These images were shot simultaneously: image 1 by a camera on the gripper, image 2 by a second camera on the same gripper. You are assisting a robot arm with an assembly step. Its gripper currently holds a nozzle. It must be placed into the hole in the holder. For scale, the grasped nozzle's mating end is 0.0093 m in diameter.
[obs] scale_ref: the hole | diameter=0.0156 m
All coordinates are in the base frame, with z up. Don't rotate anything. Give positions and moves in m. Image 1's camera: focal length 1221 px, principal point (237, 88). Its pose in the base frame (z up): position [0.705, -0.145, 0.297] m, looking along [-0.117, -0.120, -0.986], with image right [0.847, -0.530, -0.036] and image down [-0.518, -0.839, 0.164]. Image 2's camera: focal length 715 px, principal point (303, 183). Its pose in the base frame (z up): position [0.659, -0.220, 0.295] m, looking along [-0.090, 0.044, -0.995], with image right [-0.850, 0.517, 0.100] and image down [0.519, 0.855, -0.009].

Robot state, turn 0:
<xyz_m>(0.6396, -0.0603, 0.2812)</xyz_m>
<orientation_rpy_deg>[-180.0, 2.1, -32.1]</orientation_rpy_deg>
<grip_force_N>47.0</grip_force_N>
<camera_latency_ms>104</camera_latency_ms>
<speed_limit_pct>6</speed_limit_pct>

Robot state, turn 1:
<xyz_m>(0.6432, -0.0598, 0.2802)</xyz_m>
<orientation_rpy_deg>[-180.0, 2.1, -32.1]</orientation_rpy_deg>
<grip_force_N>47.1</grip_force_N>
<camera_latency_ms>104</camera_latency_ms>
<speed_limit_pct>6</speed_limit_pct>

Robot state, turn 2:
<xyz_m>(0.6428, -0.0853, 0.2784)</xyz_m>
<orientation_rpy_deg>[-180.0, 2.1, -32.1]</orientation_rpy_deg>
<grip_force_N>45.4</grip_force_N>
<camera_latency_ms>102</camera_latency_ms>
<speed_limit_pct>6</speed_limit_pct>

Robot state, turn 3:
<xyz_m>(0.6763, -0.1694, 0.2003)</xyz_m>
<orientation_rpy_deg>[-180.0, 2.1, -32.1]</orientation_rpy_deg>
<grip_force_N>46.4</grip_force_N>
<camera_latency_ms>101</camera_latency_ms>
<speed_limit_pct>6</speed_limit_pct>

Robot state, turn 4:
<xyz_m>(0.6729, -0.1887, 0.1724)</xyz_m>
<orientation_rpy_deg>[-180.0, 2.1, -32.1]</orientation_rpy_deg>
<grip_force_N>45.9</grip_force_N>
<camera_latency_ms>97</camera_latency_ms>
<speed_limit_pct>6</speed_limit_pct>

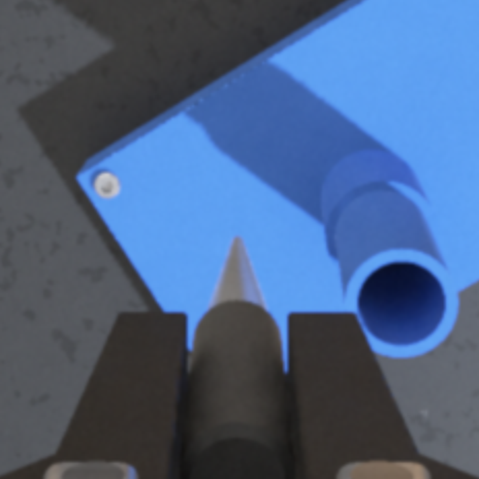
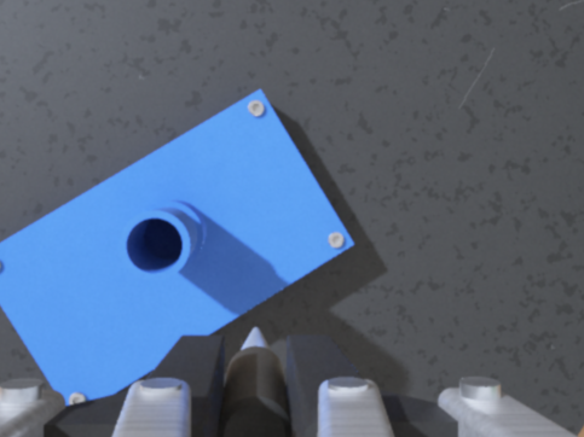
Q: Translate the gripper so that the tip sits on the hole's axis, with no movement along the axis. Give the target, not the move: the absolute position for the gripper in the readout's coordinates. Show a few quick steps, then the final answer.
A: Now at (0.6729, -0.1887, 0.1724)
Move by (0.0135, -0.0308, 0.0000)
x: 0.6729 + 0.0135 = 0.6864
y: -0.1887 - 0.0308 = -0.2195
z: 0.1724 + 0.0000 = 0.1724
Answer: (0.6864, -0.2195, 0.1724)
